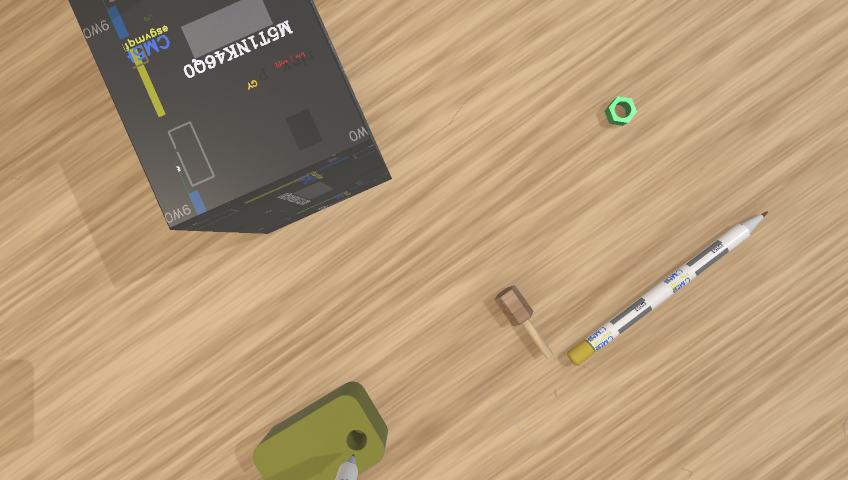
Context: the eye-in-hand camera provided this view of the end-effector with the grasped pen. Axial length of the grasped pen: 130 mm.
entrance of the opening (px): (356, 440)
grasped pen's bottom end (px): (353, 454)
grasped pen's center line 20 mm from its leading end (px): (346, 476)
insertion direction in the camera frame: [0.00, 0.00, 1.00]
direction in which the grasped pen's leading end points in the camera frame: [-0.01, 0.00, 1.00]
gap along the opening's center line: 9.1 mm
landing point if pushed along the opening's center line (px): (356, 446)
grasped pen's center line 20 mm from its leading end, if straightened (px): (346, 476)

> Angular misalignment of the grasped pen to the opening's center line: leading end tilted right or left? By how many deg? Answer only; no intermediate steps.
left, 0.4 deg

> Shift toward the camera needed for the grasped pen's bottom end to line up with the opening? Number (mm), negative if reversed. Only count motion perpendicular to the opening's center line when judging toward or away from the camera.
2.9

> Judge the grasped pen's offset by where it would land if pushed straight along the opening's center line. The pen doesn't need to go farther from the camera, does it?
No, it doesn't.
